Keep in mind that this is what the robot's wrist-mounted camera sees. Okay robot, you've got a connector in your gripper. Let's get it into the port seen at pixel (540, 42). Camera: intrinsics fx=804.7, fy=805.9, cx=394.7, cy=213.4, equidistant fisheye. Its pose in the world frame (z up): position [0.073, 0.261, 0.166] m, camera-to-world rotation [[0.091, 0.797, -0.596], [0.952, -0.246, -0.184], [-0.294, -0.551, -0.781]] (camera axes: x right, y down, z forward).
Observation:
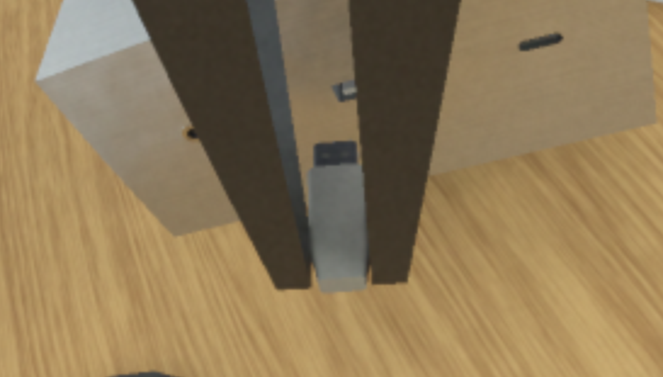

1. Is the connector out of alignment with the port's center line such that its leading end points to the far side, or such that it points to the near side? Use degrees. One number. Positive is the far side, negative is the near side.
-4
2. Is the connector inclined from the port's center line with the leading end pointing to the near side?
Yes
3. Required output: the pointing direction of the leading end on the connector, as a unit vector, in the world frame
[-1.00, 0.03, 0.07]
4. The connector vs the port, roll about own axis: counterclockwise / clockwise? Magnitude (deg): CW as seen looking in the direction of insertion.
Clockwise, 16°
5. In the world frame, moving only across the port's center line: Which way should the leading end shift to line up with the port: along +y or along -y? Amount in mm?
+y, 41.7 mm
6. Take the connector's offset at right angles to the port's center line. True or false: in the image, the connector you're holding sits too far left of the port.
True
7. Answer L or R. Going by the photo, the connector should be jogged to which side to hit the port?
R
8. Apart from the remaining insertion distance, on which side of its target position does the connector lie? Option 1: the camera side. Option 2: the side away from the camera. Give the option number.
2
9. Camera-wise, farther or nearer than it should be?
Farther
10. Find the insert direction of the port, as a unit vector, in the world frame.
[-1.00, 0.04, 0.00]
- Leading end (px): [335, 144]
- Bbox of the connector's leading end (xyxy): [313, 139, 356, 149]
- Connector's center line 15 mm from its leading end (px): [338, 211]
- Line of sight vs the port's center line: 43°
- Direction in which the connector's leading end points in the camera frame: [-0.08, -0.84, 0.53]
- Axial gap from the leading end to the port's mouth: 8.8 mm
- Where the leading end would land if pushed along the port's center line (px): [334, 110]
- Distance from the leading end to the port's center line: 41.9 mm
